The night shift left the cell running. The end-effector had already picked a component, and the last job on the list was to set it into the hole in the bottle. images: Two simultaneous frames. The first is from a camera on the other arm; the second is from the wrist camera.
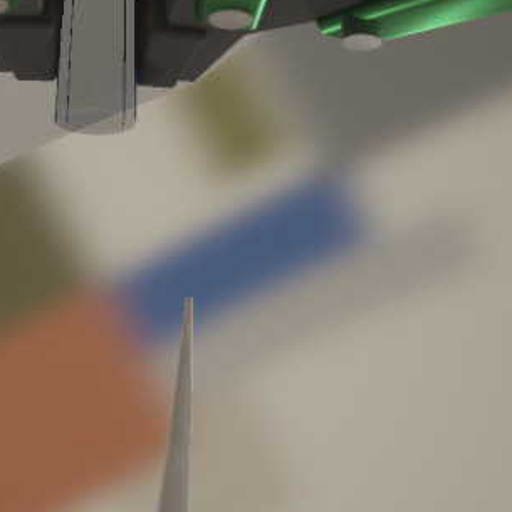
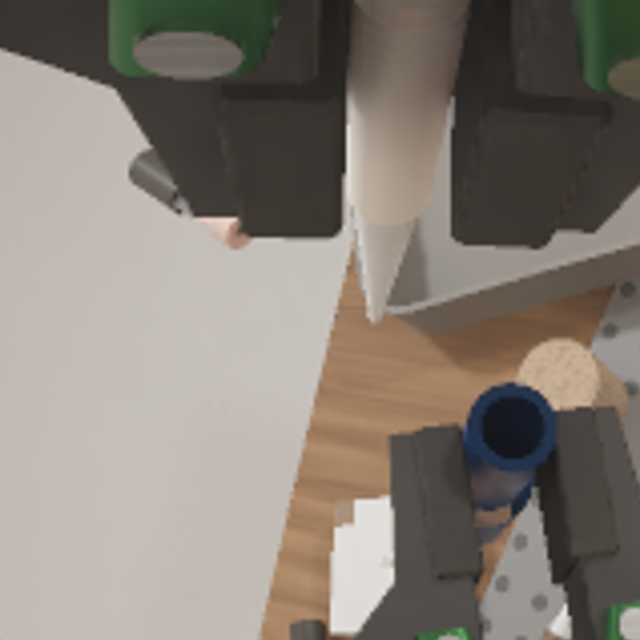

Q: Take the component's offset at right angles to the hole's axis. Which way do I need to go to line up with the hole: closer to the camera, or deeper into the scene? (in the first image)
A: Closer to the camera.

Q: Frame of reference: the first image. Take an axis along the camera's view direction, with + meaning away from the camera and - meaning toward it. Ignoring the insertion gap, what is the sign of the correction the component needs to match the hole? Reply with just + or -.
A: -

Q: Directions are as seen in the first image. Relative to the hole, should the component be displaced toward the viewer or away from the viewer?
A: Toward the viewer

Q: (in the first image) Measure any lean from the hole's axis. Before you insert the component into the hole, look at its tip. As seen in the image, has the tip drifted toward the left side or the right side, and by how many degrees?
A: The right side, 2 degrees

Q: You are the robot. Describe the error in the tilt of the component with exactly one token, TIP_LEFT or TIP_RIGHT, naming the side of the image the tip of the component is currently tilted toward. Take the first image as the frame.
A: TIP_RIGHT

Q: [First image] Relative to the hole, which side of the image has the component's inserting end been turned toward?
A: Right

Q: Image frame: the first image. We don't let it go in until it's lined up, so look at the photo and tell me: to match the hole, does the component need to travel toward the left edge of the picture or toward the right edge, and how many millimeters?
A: Toward the left edge, 14.4 mm
